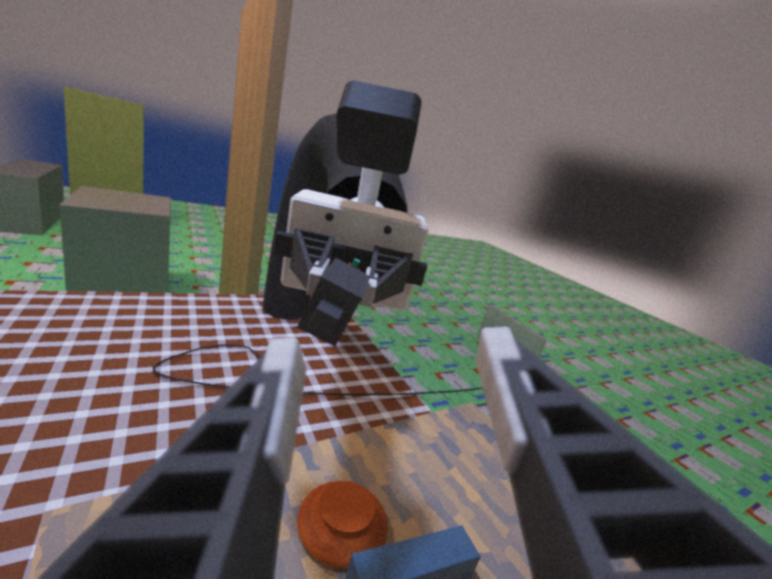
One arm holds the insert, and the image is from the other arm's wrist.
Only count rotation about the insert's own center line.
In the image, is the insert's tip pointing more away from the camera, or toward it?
toward
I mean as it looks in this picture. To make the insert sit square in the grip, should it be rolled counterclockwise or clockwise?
counterclockwise
